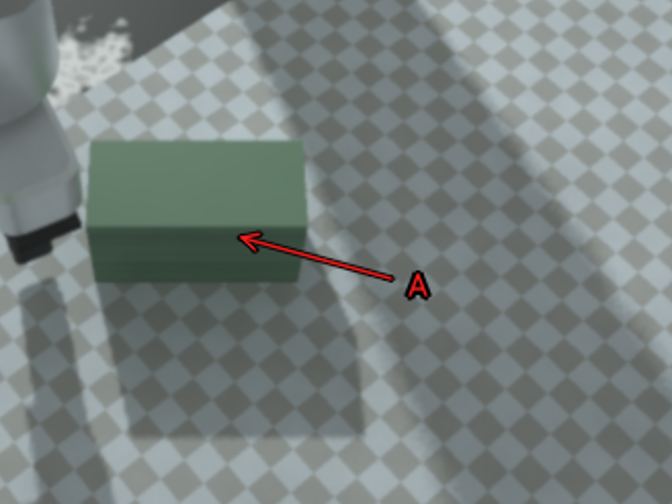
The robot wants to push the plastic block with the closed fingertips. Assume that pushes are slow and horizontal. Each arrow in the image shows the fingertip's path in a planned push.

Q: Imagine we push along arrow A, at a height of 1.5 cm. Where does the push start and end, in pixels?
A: From [391, 278] to [241, 237]

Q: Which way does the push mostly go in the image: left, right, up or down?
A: left

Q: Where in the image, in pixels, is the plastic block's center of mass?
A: [196, 213]

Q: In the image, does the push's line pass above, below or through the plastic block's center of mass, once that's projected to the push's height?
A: Through it

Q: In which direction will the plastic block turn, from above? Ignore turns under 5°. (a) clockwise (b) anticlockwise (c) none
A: c
